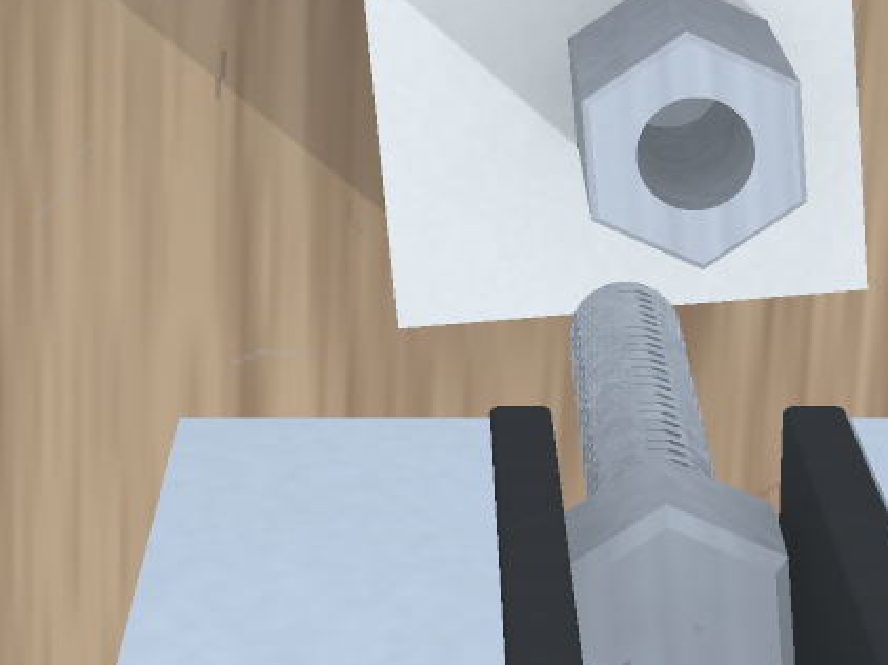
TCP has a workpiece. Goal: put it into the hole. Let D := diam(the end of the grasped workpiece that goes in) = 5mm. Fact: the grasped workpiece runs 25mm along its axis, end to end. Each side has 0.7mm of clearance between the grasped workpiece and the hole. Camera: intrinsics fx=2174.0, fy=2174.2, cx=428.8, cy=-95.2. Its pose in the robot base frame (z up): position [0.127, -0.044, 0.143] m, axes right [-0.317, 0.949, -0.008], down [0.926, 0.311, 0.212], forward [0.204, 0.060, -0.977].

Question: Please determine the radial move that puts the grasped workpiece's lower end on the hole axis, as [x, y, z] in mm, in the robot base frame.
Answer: [-2.4, 5.2, 0.0]

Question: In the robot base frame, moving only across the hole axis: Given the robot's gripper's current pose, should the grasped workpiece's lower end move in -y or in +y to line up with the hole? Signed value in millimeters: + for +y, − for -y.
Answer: 5.2

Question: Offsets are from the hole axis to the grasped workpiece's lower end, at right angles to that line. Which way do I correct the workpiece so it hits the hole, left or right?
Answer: right

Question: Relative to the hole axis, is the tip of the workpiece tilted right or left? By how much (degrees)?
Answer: right, 1°

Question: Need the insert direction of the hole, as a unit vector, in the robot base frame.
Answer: [0.00, 0.00, -1.00]

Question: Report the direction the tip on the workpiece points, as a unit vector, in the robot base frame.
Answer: [0.00, 0.01, -1.00]

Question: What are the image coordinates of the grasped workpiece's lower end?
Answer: (623, 331)

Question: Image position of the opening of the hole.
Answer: (695, 154)

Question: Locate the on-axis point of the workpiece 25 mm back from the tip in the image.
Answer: (676, 635)

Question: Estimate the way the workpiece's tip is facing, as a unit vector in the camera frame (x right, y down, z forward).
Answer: [0.02, -0.21, 0.98]

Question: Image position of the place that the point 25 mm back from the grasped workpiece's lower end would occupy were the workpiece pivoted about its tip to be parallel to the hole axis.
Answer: (683, 635)

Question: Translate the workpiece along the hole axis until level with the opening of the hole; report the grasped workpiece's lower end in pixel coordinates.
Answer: (591, 164)
